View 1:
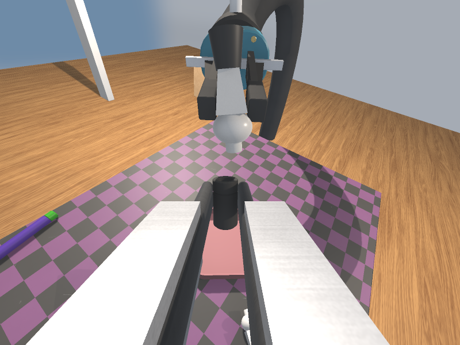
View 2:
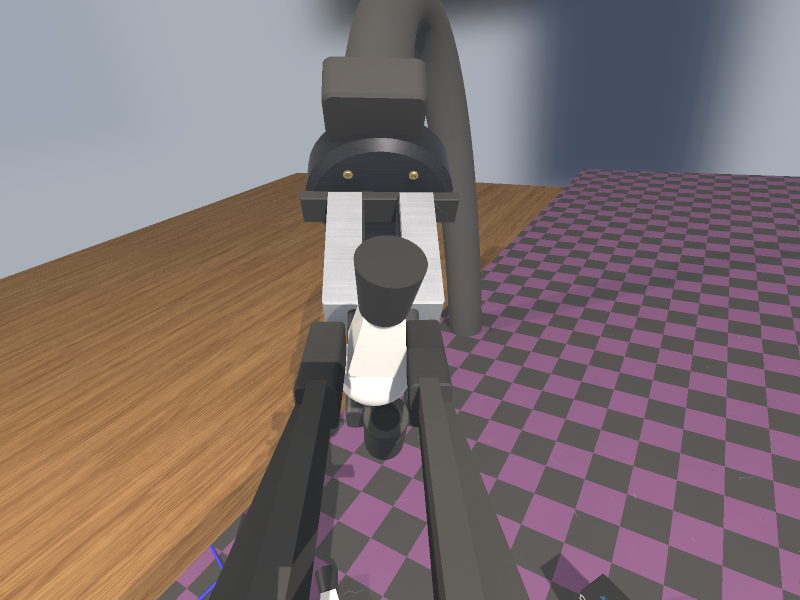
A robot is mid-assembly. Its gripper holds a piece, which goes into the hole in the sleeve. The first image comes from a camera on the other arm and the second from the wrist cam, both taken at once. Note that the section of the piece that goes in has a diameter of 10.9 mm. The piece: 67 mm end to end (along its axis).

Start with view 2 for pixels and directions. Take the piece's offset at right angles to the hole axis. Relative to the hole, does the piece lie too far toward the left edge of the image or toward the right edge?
It lies too far toward the left edge.

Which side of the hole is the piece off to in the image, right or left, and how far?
Left, 6.3 mm

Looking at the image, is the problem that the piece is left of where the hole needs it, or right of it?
It's left of it.

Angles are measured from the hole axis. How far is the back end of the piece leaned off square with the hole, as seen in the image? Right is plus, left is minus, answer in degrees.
4°

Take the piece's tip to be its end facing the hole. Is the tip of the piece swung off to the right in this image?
No.

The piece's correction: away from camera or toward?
Toward the camera.

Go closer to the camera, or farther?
Closer.

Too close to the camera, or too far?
Too far.

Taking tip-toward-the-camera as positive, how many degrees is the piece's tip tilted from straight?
9 degrees

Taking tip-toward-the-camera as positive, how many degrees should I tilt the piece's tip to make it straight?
-9 degrees

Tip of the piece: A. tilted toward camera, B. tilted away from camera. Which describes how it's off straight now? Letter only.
A
